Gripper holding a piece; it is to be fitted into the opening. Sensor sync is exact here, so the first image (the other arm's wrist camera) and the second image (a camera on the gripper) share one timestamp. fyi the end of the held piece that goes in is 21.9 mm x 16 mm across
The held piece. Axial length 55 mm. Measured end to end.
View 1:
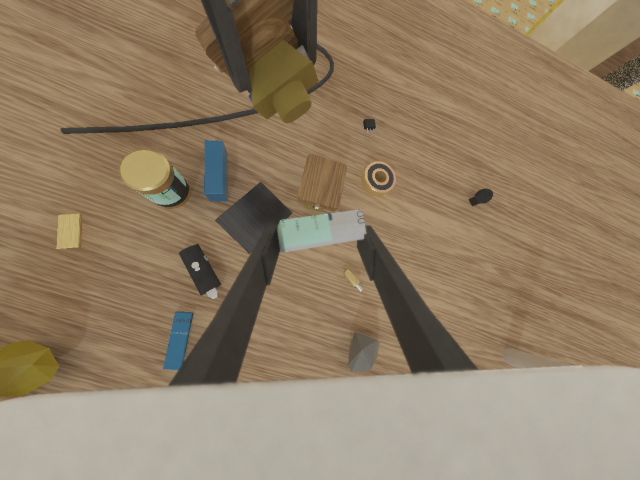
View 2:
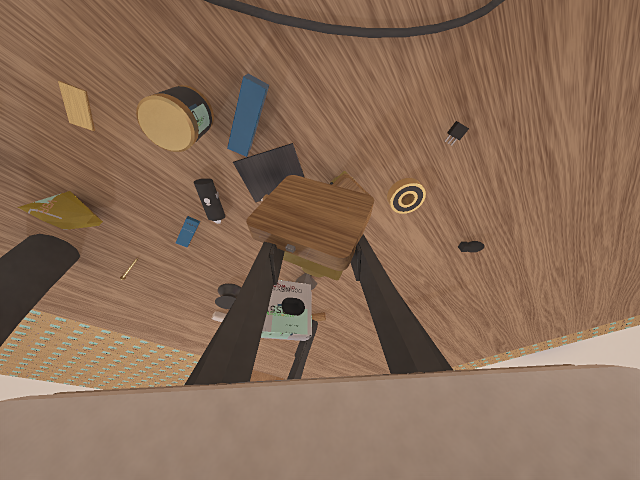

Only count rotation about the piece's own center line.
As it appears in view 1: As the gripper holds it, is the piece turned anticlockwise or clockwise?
Anticlockwise

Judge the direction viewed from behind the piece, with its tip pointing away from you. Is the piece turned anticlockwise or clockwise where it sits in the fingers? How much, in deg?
Clockwise, 27 deg

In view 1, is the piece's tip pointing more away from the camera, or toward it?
Toward

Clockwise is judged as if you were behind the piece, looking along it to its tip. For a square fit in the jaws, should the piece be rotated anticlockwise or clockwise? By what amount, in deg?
Anticlockwise, 27 deg

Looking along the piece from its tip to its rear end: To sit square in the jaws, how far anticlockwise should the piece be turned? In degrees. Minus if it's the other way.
-27

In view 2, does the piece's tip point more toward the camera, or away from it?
Away
